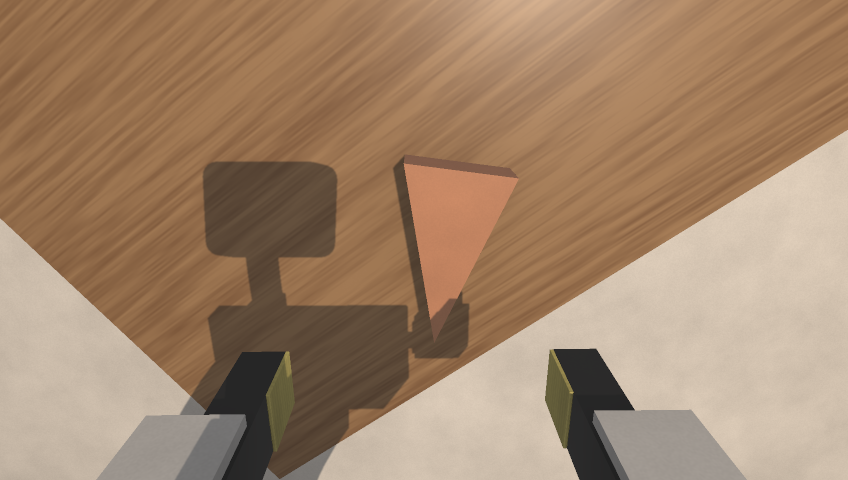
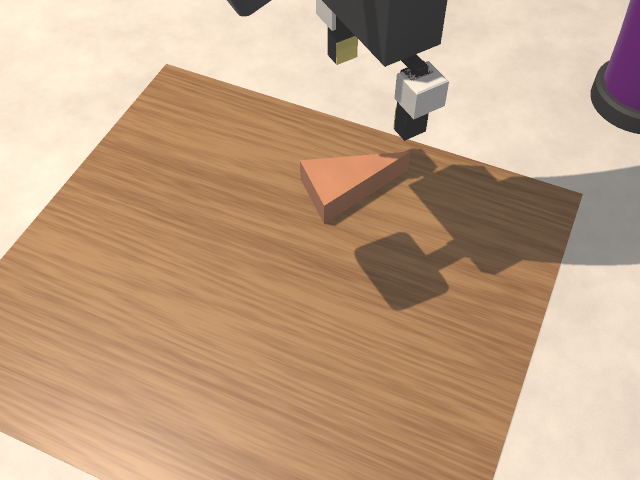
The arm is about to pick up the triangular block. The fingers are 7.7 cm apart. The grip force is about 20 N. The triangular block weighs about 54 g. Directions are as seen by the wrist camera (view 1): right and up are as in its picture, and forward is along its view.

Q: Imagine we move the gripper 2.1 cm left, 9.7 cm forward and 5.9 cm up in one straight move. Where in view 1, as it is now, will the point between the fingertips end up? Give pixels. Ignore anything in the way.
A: (379, 205)

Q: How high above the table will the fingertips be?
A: 1.0 cm

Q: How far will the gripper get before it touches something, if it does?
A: About 10.0 cm

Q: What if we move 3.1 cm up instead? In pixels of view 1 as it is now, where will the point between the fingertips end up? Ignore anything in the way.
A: (420, 274)

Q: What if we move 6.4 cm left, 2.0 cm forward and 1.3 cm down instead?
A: (235, 396)

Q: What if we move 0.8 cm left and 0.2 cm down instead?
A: (392, 381)

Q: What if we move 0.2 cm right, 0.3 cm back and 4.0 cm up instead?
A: (427, 244)
